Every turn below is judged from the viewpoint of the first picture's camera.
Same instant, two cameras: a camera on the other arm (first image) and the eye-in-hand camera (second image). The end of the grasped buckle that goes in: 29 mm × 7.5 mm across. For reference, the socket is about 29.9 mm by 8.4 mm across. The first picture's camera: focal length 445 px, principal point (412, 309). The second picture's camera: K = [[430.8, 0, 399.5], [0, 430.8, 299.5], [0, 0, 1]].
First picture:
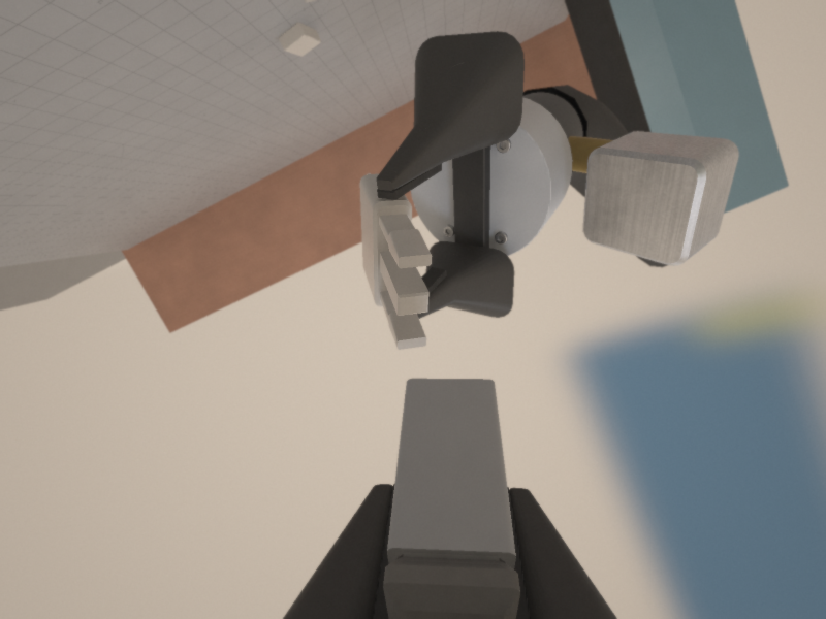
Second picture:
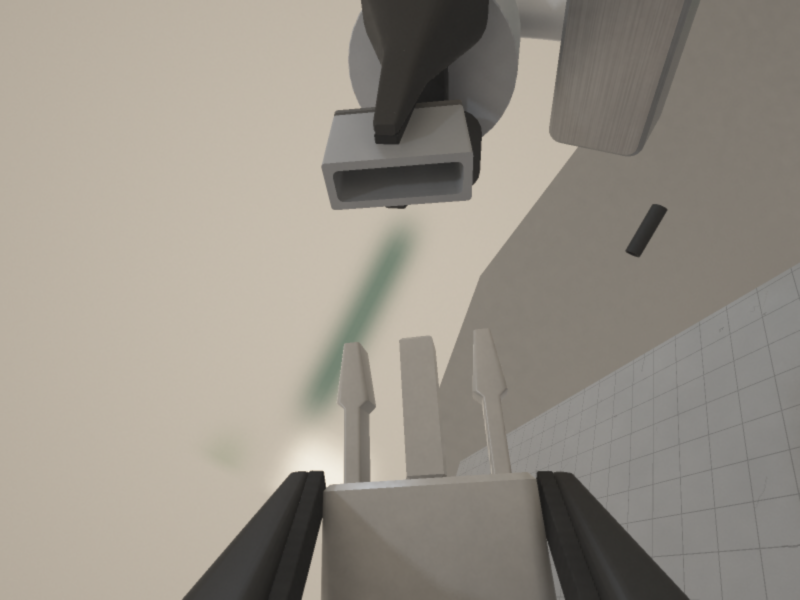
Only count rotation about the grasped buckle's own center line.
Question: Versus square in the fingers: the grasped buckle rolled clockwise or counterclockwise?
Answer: clockwise
